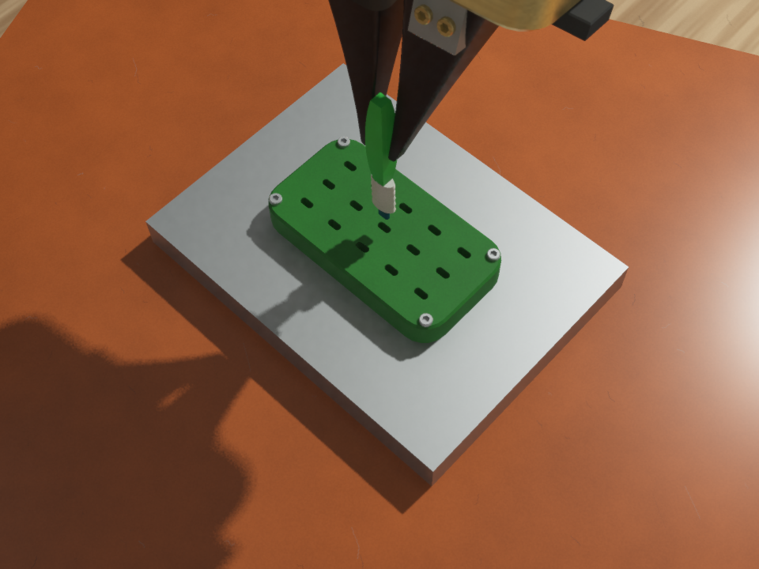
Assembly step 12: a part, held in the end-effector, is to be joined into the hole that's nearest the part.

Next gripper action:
It's lined up and straight, so push it straight in.
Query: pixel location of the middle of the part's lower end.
(384, 215)
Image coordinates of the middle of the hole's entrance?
(384, 227)
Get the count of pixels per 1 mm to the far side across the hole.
2.1
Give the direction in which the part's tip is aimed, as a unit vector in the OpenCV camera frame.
[0.02, 0.51, 0.86]
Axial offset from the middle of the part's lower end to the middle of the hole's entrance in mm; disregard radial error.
8.9 mm
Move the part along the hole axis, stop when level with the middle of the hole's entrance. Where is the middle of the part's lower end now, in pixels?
(384, 228)
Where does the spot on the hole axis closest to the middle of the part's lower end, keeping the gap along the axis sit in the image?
(383, 214)
